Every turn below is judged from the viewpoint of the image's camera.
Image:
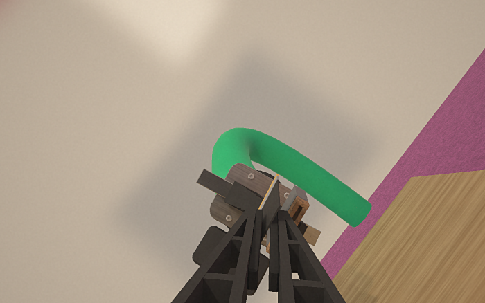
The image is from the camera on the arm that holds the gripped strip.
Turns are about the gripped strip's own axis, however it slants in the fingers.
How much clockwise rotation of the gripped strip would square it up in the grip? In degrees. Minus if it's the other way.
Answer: -24
